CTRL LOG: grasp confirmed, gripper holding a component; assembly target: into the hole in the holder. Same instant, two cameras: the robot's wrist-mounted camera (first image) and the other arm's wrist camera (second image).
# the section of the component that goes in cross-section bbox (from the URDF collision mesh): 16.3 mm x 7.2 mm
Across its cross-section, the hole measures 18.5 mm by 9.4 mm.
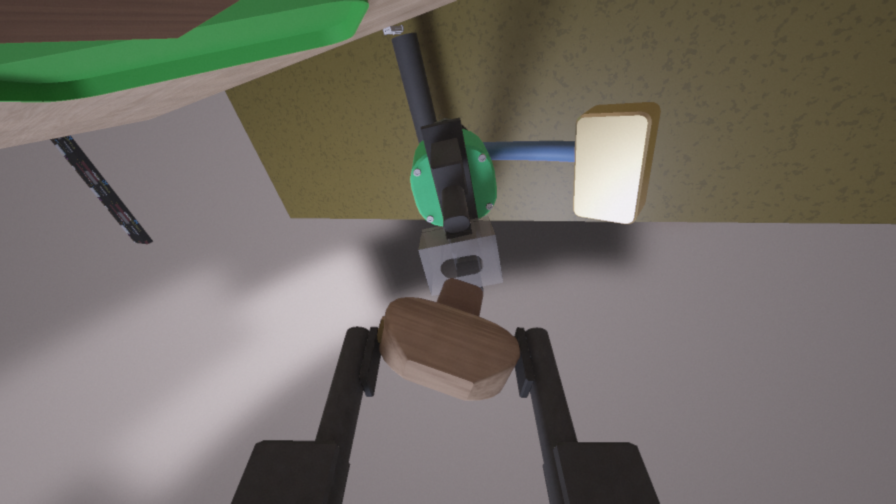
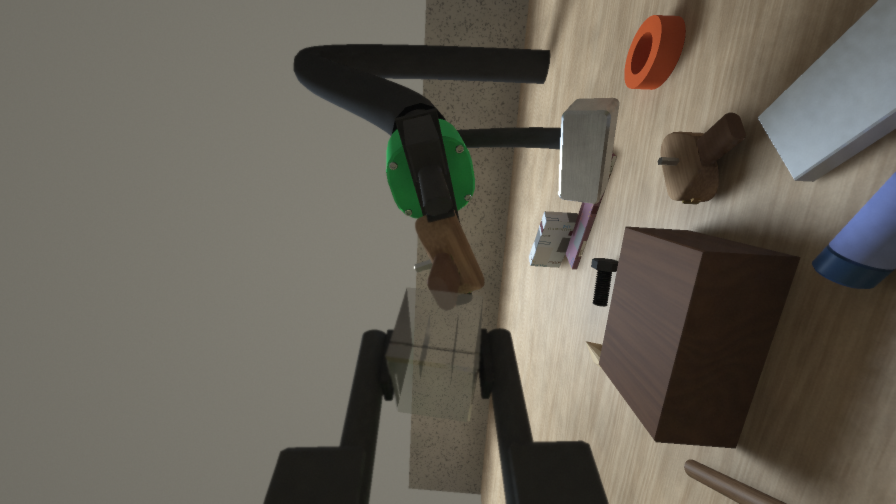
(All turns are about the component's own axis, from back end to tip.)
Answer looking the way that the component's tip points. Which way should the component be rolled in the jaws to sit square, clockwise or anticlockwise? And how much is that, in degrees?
14° anticlockwise
